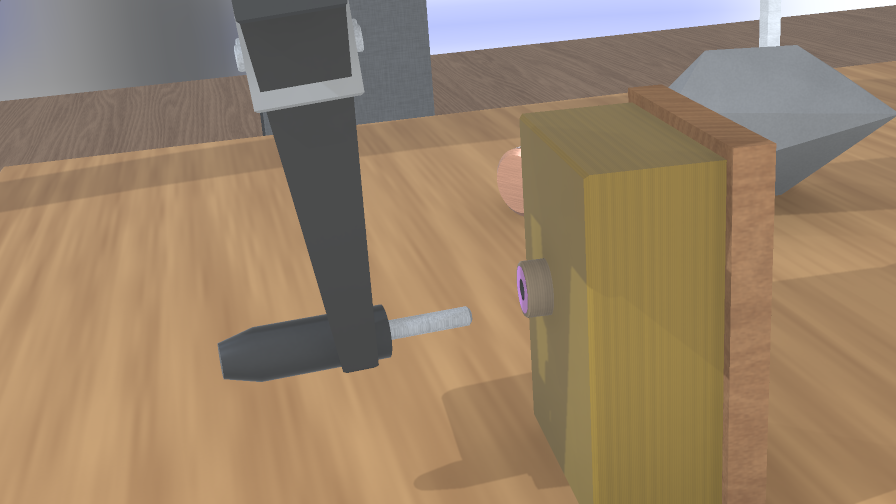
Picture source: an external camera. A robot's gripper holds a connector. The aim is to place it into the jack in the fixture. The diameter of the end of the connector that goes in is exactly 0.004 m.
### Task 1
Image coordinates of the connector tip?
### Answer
(470, 315)
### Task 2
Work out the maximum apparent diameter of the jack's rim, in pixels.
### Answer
22
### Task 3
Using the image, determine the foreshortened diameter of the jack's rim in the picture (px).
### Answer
4
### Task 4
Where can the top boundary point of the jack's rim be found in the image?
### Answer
(520, 278)
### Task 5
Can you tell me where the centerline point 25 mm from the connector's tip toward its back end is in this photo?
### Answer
(351, 337)
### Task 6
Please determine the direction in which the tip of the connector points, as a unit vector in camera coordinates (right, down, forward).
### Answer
[0.95, -0.16, 0.26]
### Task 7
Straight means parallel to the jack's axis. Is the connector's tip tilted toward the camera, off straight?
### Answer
No.
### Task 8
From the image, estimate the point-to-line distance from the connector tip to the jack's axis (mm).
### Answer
3.9
